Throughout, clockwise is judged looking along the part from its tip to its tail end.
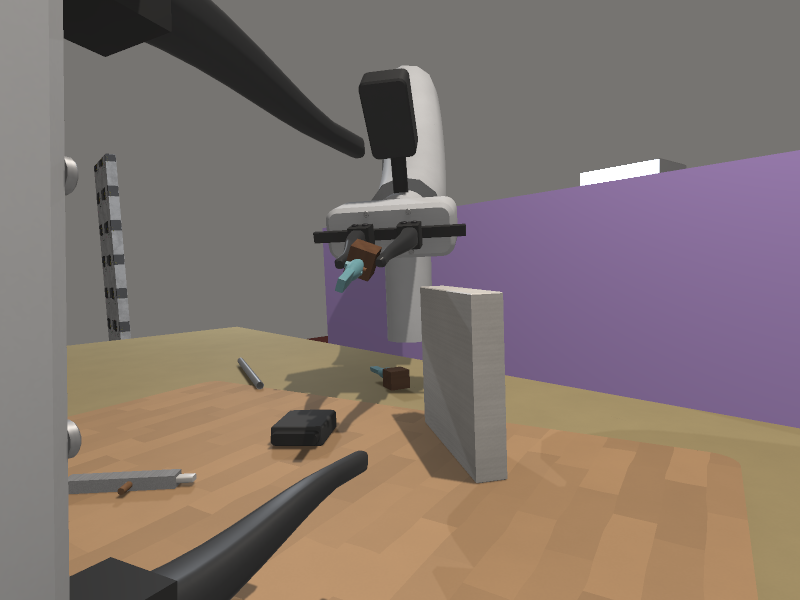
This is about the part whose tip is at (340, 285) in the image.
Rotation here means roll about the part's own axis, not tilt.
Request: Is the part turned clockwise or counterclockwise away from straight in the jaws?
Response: clockwise
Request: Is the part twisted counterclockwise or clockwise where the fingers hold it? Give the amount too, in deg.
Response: clockwise, 23°
